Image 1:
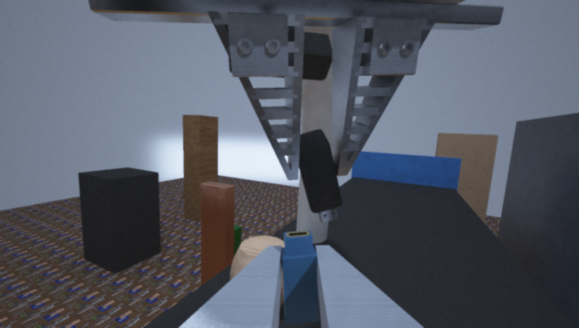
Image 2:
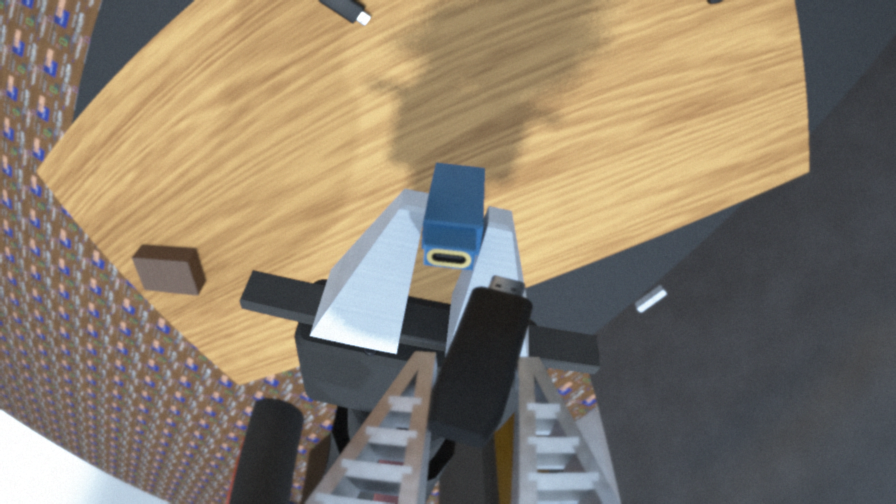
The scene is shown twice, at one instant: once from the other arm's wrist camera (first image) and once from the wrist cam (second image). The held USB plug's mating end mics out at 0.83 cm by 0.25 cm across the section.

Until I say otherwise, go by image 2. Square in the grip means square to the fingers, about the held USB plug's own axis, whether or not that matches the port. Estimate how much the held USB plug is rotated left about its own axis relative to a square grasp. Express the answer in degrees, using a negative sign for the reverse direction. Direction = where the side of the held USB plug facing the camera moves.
-3
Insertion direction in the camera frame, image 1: [0.04, 0.99, 0.15]

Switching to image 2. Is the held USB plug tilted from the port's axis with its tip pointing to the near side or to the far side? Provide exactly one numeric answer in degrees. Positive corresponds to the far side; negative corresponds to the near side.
-6

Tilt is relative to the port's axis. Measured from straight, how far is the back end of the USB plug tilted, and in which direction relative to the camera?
6°, away from the camera
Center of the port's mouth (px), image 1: (297, 233)
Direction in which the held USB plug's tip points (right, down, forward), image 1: [0.26, 0.92, 0.28]
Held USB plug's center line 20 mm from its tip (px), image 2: (486, 348)
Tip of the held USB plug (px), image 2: (508, 281)
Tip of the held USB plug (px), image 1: (329, 219)

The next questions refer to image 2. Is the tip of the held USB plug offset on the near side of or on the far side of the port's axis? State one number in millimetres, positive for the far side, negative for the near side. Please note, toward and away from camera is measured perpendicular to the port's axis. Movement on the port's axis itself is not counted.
1.5

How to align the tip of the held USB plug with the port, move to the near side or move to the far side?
Near side
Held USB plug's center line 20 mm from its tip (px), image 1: (319, 179)
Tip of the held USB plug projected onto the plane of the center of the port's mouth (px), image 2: (508, 265)
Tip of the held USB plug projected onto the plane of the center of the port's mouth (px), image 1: (329, 231)

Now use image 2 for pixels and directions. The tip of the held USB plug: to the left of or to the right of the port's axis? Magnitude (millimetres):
14.5 mm right

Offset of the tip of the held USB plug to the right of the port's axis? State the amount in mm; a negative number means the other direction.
14.5
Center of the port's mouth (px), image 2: (448, 258)

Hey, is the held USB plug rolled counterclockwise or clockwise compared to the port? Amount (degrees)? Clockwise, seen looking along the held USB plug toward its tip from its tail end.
2 deg counterclockwise
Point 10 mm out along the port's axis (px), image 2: (445, 285)
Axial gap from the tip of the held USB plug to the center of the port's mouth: 5.7 mm

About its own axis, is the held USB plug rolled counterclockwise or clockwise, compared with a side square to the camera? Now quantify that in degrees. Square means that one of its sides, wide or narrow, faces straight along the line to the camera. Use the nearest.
5 deg counterclockwise
